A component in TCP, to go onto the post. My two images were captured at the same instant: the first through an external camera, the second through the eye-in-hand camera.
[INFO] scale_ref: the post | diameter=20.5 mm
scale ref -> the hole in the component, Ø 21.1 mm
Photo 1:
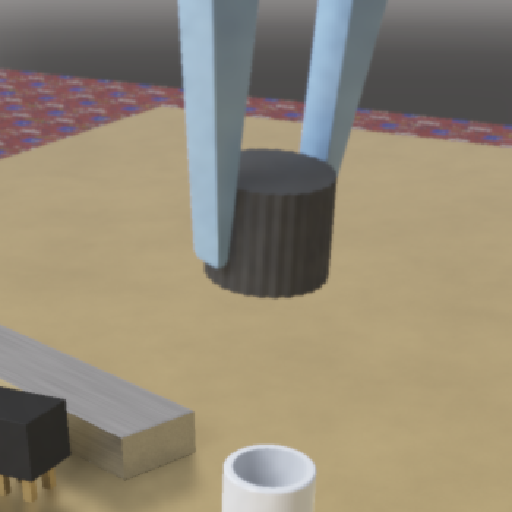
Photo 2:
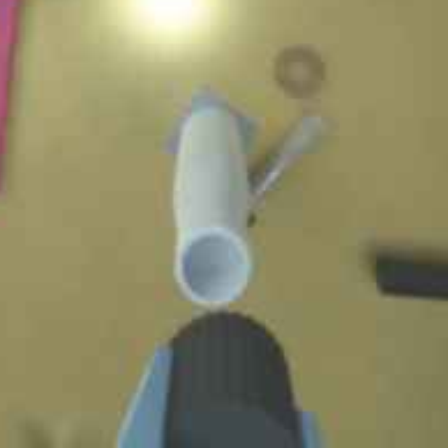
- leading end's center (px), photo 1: (266, 271)
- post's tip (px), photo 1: (270, 467)
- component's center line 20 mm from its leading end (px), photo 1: (272, 176)
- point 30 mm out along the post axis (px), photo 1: (277, 343)
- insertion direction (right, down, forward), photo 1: [-0.07, 0.83, 0.55]
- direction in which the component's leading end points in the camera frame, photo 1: [-0.07, 0.82, 0.56]
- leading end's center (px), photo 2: (223, 380)
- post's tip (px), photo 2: (213, 267)
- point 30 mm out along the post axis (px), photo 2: (215, 346)
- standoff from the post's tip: 45 mm
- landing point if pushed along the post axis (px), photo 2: (218, 252)
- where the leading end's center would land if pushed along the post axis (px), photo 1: (256, 461)

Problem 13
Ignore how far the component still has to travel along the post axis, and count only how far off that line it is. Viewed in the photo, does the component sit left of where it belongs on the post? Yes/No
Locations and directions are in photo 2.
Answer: No

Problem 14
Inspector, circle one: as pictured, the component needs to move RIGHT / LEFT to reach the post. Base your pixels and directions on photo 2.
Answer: Left

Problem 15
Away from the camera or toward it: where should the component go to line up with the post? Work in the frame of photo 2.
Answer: Away from it

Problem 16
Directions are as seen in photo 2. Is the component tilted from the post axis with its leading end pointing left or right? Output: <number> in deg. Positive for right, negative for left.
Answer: 1
